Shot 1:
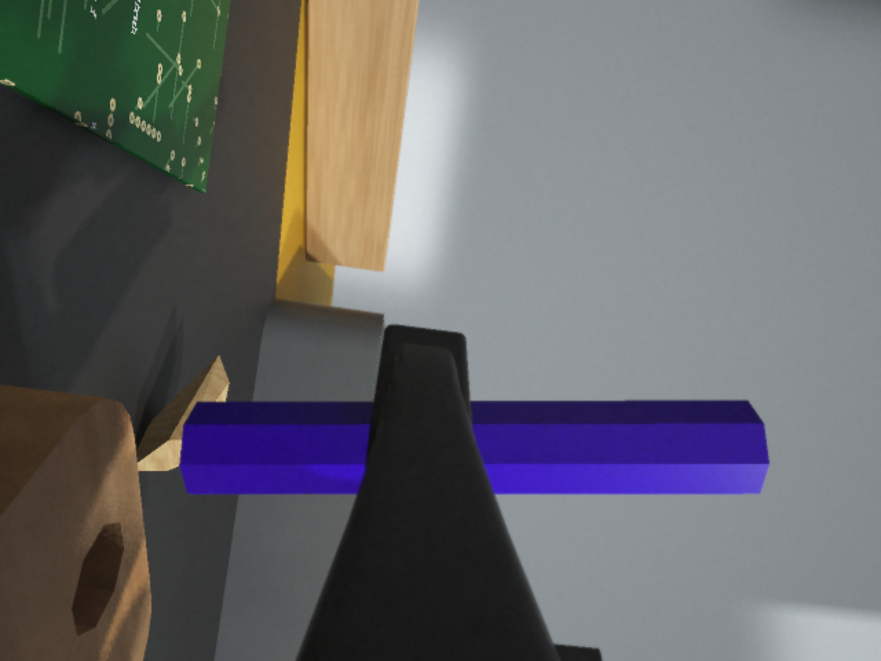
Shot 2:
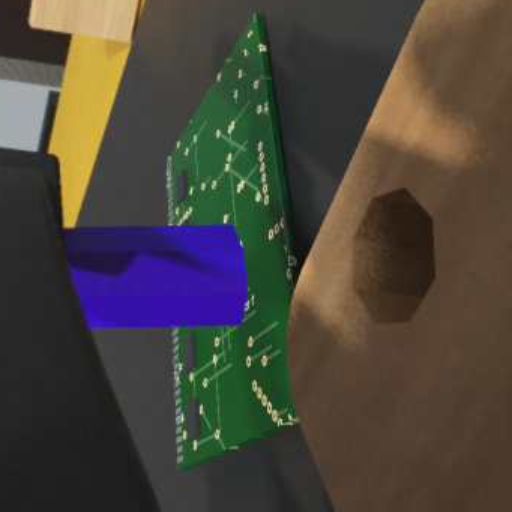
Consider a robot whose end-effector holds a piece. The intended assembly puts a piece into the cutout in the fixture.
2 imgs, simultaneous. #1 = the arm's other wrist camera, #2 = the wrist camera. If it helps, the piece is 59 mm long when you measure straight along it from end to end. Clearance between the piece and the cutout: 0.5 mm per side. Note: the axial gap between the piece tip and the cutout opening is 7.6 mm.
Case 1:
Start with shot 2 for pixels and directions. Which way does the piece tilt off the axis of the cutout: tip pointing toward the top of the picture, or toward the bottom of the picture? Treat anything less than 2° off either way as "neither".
up
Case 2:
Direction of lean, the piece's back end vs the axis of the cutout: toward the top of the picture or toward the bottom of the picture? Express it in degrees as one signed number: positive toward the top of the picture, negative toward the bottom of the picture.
-9
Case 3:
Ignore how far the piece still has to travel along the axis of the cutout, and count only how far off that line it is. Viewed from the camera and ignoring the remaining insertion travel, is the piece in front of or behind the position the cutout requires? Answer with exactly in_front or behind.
behind
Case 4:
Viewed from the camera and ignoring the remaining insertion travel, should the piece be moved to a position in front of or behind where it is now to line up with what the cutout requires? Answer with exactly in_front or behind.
in_front
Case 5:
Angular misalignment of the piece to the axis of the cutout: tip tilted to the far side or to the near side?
near side
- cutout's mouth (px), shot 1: [100, 576]
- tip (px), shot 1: [199, 448]
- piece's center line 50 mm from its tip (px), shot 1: [661, 447]
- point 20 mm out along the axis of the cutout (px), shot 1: [293, 596]
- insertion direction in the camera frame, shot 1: [-0.99, -0.14, -0.08]
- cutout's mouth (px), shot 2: [389, 256]
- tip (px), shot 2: [231, 275]
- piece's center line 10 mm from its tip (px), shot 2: [130, 277]
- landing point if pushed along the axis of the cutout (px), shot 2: [303, 285]
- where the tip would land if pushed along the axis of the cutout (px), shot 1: [128, 439]
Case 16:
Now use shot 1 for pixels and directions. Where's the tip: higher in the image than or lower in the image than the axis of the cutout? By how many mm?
higher, 14.0 mm
